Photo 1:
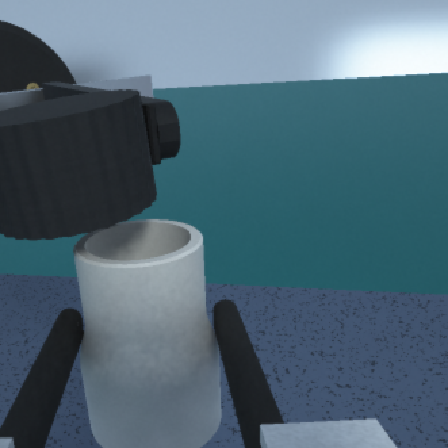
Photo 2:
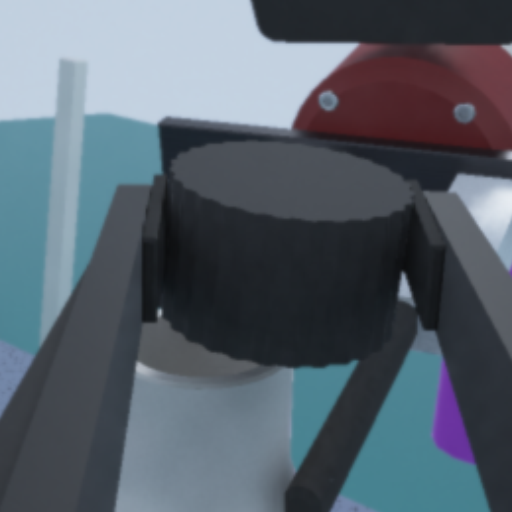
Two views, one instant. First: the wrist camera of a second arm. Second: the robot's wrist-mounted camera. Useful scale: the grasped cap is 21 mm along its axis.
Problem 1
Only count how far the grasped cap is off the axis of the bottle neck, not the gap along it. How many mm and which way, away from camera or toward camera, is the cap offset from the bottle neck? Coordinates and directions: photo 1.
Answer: 2 mm away from the camera.
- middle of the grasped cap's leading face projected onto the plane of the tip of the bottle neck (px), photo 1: [82, 242]
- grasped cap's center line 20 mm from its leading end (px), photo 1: [54, 113]
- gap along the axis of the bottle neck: 0.8 cm
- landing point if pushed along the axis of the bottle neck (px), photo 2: [273, 359]
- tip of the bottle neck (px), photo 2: [201, 341]

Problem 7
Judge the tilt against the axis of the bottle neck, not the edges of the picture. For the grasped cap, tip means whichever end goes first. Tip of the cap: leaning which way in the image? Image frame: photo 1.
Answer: Right
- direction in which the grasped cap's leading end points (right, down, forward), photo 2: [-0.10, 0.95, 0.30]
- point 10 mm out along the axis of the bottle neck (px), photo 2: [202, 282]
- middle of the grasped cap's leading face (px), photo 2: [275, 311]
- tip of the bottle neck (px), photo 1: [138, 239]
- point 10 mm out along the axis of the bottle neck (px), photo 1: [133, 195]
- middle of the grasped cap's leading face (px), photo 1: [77, 208]

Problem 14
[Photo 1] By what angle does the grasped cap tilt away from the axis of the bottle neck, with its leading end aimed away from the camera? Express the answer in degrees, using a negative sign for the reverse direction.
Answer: 0
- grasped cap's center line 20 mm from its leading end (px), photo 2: [290, 185]
